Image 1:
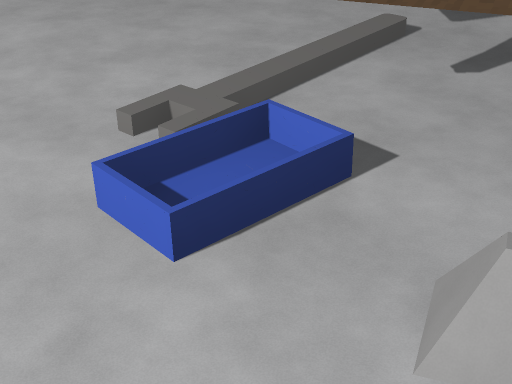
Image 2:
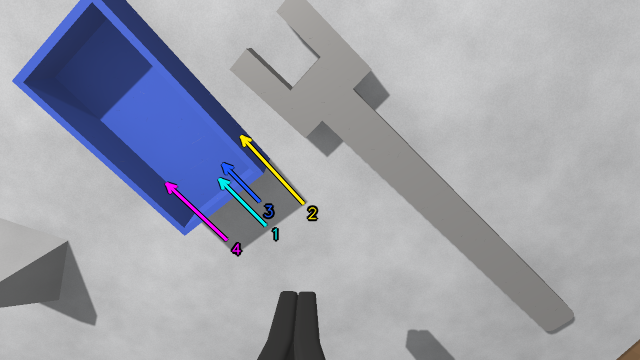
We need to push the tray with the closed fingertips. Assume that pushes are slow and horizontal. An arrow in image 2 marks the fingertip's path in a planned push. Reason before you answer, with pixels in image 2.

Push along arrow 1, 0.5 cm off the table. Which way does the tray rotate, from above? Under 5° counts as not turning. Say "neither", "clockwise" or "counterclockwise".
Center of mass: (157, 122)
Path: (265, 225) to (220, 179)
The line of the push goes through the center of mass.
That leaves almost no lever to turn it.
Answer: neither
